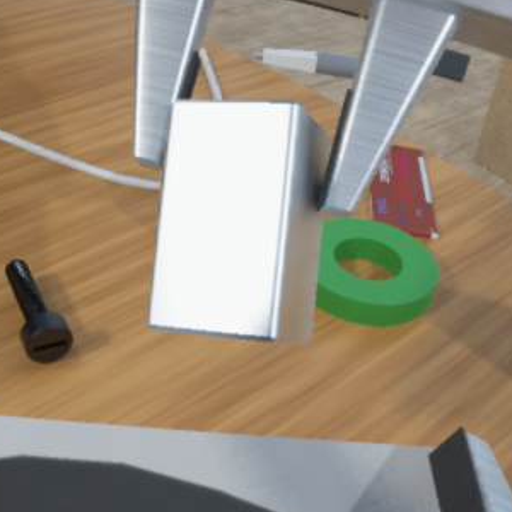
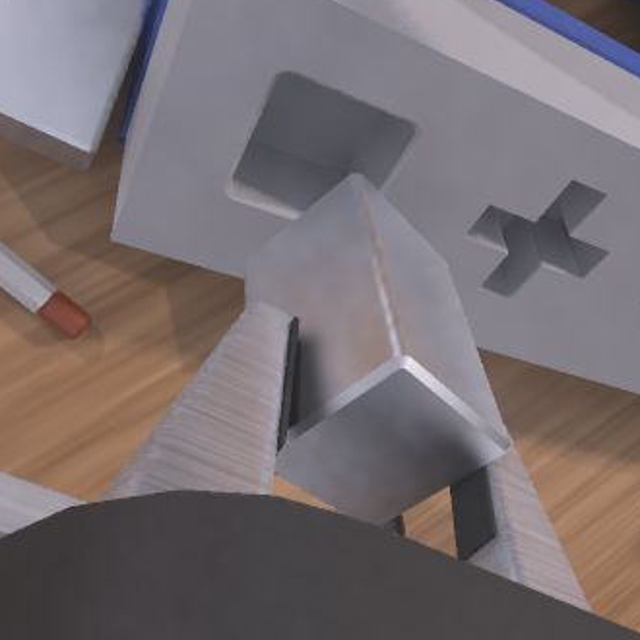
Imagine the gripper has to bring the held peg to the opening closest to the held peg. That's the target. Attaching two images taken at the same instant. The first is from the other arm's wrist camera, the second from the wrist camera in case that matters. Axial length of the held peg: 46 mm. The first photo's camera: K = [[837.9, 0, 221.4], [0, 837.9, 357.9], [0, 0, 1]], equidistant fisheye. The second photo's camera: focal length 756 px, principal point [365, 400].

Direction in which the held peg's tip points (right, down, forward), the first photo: [-0.10, 0.99, 0.04]
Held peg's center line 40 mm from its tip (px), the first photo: [251, 144]
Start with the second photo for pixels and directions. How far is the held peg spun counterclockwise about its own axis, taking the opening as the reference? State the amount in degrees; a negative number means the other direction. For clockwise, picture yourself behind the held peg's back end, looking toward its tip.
-24
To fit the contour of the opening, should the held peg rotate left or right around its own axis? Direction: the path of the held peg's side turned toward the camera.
Left
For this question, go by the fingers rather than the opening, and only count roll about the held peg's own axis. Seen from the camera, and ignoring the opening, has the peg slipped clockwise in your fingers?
Yes
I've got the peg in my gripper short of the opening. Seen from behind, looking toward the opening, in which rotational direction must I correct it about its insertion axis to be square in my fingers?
Counter-clockwise
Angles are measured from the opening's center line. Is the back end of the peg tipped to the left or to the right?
right
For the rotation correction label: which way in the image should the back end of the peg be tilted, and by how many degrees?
Left, 3°
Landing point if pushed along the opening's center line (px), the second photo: [338, 192]
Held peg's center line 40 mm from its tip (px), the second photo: [379, 425]
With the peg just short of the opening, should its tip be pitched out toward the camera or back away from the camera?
Out toward the camera
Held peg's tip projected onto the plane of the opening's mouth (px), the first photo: [224, 433]
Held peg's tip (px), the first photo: [231, 337]
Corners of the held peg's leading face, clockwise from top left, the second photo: [247, 262], [354, 173], [440, 262], [339, 335]
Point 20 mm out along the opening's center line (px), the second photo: [328, 233]
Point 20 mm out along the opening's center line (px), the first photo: [264, 334]
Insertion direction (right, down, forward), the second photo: [-0.10, -0.80, 0.59]
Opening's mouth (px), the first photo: [257, 435]
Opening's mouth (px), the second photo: [320, 162]
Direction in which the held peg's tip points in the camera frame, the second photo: [-0.14, -0.72, 0.68]
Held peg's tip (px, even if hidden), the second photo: [346, 262]
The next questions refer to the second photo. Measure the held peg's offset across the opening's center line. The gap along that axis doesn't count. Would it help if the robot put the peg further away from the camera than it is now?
No
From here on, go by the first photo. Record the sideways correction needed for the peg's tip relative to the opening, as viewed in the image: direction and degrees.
Right, 2°
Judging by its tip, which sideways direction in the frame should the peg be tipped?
Right
